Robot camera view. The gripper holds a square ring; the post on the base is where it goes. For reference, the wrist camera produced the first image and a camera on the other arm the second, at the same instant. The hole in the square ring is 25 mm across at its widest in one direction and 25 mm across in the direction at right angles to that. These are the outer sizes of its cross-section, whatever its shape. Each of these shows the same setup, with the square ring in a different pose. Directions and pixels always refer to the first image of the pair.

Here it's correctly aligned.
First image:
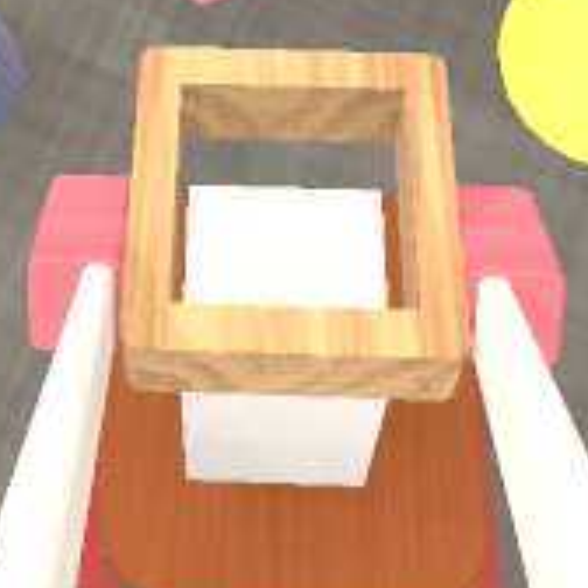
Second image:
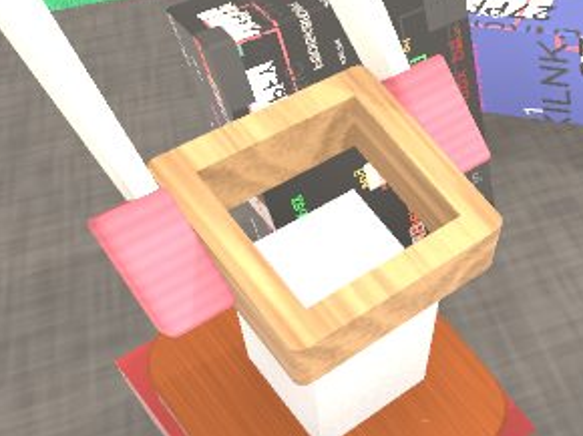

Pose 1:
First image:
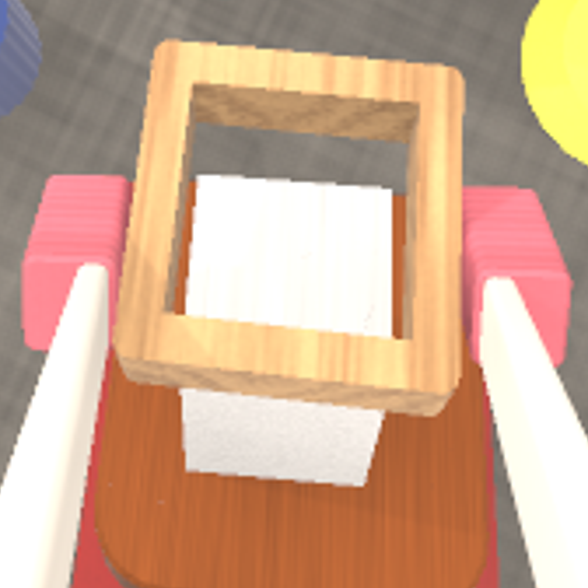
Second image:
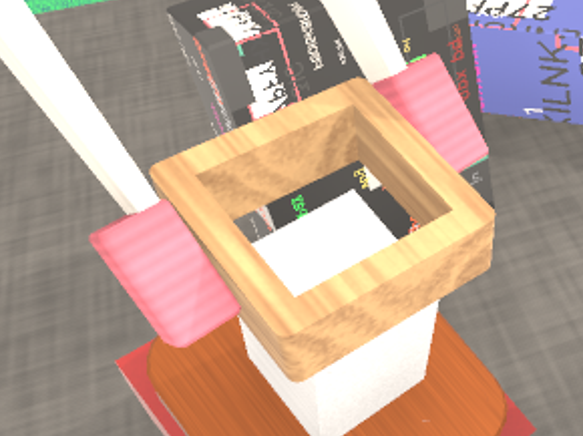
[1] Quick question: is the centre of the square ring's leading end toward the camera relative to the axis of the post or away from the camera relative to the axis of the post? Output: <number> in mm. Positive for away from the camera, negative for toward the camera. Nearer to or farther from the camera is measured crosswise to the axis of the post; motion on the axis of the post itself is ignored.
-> 0.1
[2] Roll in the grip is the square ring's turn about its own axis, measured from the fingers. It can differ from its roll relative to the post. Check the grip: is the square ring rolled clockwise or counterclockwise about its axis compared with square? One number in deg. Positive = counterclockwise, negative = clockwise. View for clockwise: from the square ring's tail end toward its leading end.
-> -5
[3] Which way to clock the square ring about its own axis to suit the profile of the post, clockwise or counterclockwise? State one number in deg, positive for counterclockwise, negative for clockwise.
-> 2
